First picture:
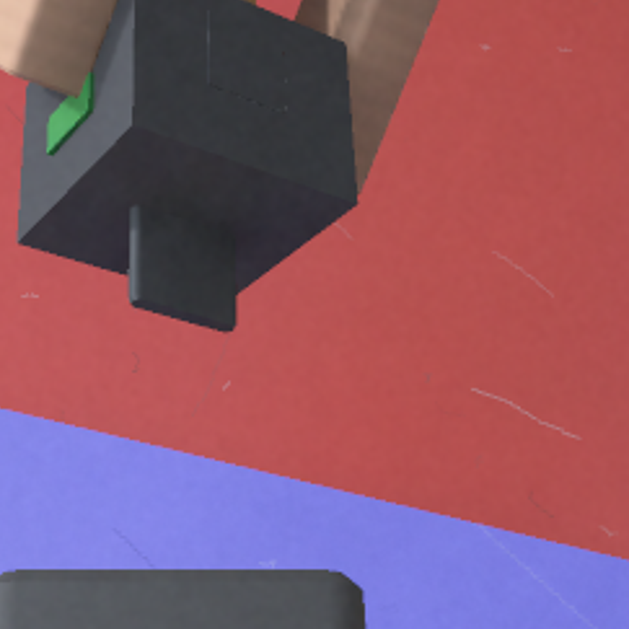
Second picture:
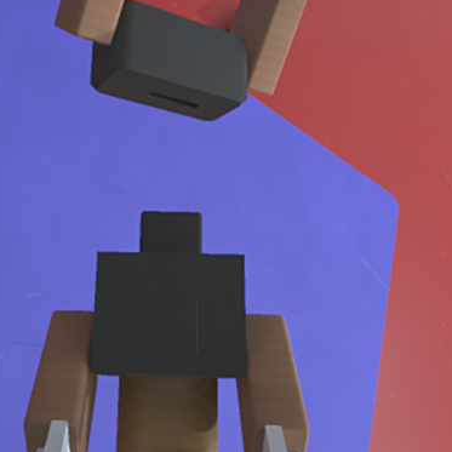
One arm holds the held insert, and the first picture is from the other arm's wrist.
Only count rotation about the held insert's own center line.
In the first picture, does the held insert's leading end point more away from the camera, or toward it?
toward
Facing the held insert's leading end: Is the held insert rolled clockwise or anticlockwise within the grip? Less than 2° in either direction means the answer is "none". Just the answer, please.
none
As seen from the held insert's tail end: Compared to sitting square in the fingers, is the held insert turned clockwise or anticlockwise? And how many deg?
0°
